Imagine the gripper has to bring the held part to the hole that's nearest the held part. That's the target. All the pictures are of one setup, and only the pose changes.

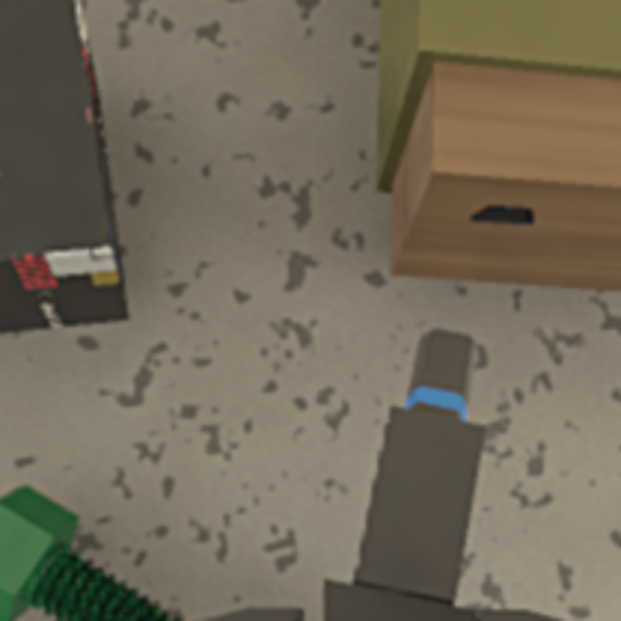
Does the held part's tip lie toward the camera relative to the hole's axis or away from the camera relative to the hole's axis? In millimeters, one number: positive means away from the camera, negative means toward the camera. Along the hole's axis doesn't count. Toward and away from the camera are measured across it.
-5.3
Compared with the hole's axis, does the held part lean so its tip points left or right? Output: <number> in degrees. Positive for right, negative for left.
9
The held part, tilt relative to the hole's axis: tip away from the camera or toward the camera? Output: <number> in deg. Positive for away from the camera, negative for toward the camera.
11
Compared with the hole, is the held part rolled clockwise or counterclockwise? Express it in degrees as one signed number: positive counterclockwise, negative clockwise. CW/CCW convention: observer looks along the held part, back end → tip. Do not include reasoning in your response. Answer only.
3

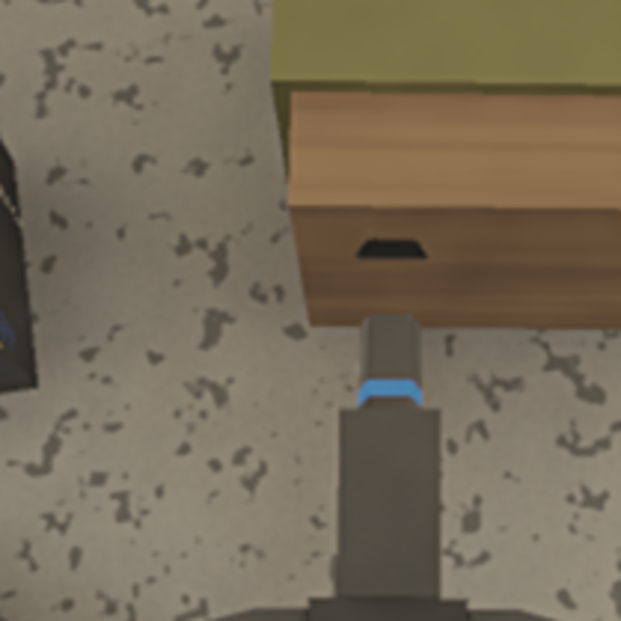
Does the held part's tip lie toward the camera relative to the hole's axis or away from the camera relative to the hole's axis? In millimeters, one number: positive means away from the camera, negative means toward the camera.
0.0
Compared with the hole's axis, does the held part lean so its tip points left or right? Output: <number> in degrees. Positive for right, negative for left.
0
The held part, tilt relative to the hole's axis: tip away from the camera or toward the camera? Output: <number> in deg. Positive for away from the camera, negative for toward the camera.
0
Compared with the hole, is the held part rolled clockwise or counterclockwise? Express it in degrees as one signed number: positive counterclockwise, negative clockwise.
0

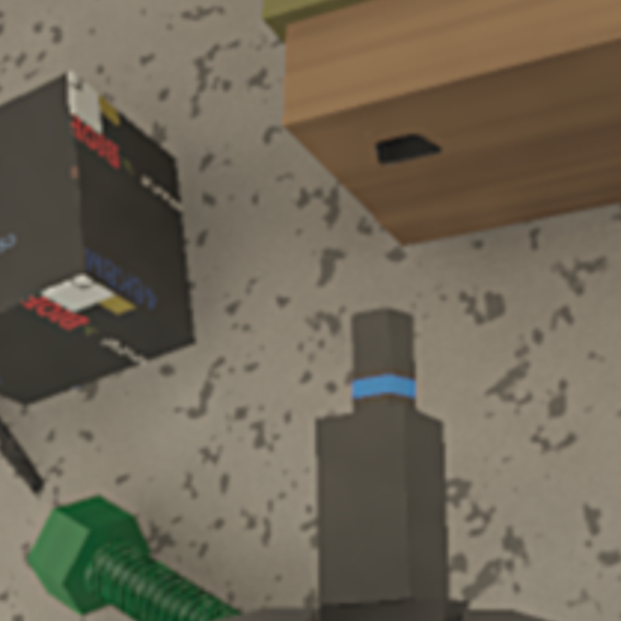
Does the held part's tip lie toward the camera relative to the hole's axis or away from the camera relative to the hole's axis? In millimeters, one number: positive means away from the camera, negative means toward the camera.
-5.9
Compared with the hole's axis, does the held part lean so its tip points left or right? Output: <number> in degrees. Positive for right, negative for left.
-2
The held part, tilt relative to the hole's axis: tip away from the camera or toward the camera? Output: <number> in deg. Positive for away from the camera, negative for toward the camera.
-5
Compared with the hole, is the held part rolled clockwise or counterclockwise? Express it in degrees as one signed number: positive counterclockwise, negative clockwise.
3

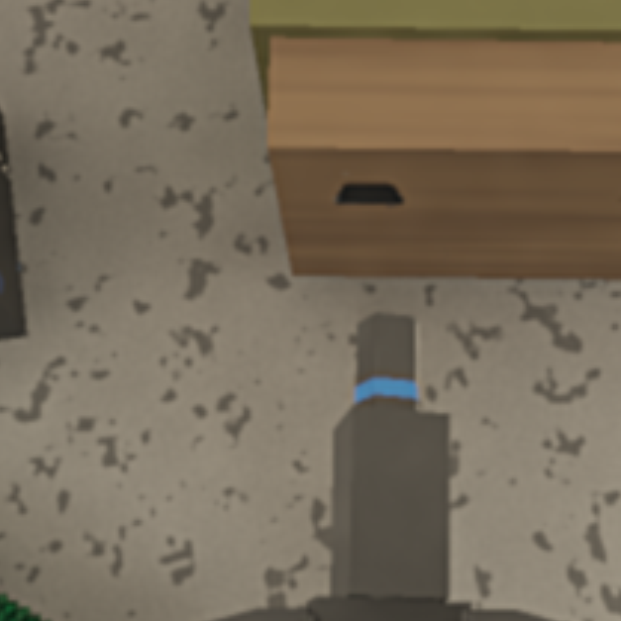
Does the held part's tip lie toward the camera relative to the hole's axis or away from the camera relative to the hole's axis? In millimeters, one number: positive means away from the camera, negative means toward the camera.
-2.0
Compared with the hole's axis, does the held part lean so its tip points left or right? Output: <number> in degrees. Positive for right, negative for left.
0
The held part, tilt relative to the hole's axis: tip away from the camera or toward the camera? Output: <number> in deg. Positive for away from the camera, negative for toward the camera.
0
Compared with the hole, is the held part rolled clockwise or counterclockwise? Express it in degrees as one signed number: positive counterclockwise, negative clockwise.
-15

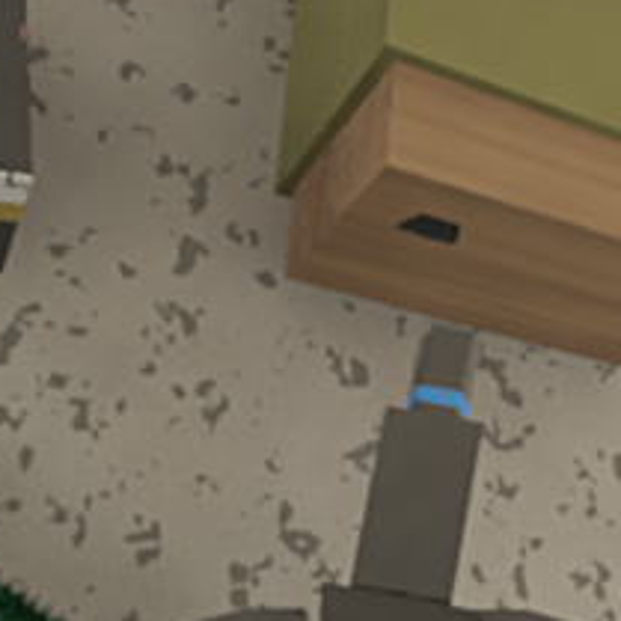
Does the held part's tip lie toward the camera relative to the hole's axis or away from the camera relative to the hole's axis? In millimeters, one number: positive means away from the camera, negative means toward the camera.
-5.2
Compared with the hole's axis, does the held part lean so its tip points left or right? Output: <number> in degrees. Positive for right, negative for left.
7
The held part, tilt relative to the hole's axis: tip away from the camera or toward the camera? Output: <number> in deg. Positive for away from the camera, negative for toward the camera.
3
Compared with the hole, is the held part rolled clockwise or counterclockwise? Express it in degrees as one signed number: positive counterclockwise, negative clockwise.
25

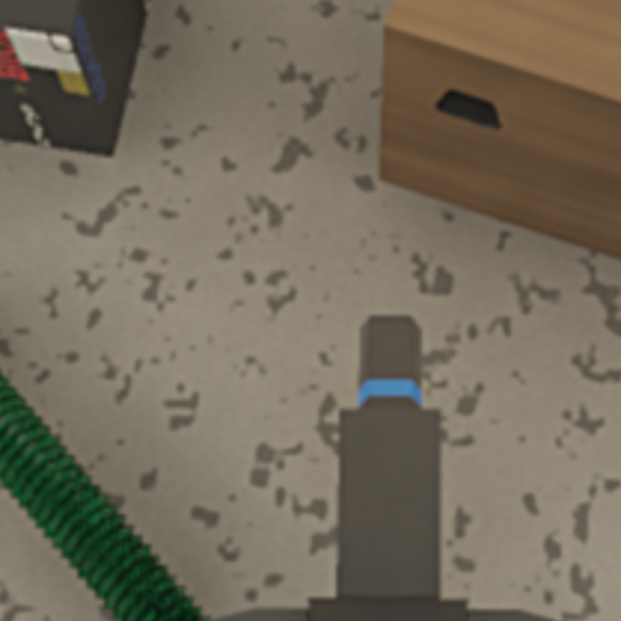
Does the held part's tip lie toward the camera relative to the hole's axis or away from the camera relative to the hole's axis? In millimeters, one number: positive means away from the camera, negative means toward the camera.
0.0
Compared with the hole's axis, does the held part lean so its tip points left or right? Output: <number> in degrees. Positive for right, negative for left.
-18
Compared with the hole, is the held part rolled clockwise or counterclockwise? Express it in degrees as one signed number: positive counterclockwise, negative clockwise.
1

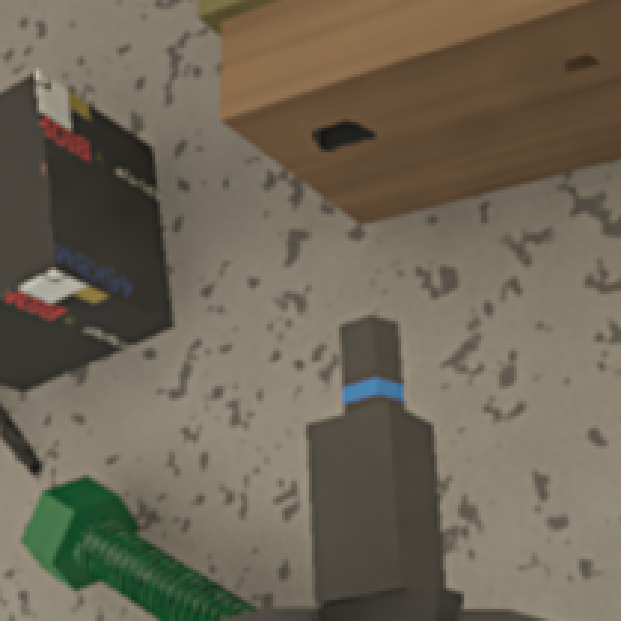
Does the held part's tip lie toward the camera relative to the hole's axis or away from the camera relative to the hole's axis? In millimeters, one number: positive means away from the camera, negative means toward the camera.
-6.9
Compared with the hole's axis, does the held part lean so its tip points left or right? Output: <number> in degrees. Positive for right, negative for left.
-3
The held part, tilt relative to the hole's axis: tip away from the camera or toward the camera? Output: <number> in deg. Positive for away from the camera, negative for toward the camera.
4
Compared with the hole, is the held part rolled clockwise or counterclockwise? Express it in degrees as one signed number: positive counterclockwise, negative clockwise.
3

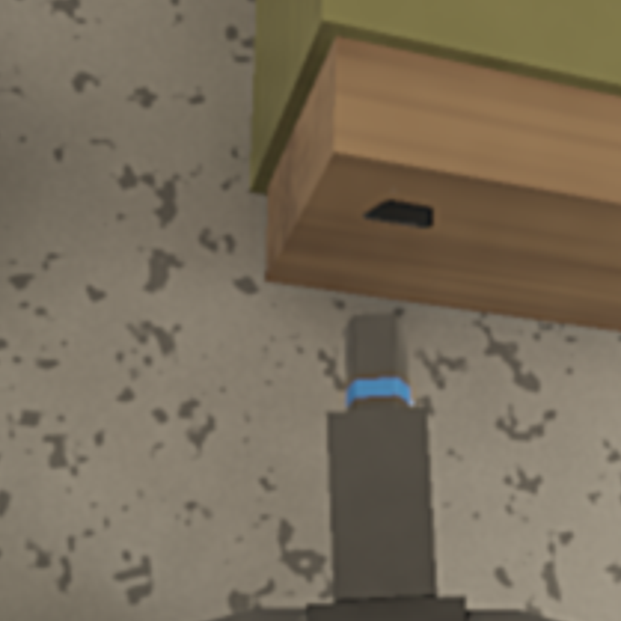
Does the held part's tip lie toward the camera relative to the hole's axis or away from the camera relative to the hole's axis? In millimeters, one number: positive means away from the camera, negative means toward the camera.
1.0
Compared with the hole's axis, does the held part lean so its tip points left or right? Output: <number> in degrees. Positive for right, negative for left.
-3
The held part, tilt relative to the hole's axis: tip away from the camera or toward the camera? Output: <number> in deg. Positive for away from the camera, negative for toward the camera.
-1
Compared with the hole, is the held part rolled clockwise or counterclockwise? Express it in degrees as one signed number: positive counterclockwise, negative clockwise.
21
